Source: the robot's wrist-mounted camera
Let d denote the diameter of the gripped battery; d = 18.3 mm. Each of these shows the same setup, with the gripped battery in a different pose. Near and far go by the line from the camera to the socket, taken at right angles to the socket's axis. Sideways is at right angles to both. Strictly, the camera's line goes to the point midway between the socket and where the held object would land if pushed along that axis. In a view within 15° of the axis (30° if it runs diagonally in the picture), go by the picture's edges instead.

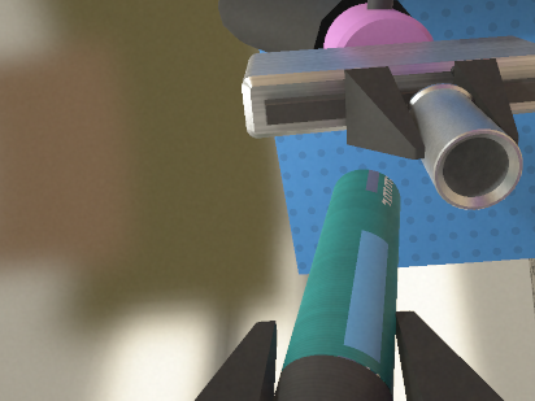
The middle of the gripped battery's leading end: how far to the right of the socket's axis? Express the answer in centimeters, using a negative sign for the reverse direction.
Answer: -3.1
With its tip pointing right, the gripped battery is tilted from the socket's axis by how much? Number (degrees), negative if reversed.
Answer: 12.9
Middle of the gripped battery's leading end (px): (366,197)
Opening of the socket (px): (478,171)
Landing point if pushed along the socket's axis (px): (364,188)
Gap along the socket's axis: 0.4 cm

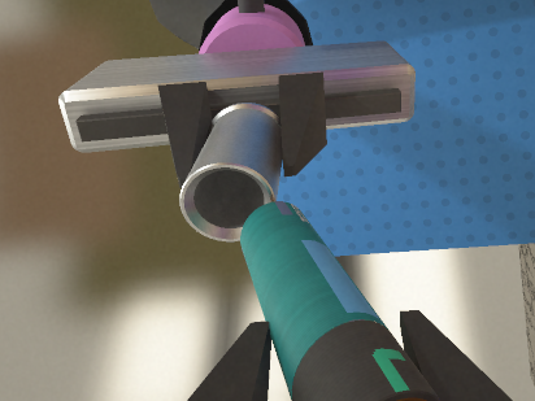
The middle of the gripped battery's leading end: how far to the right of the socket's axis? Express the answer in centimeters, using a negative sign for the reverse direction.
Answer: 1.4
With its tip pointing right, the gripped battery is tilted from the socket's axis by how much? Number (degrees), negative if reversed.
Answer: -15.0
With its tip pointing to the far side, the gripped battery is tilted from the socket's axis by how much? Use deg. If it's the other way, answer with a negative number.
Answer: 17.4
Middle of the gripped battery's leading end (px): (274,233)
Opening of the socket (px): (227,204)
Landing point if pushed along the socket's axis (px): (275,225)
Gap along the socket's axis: 0.3 cm
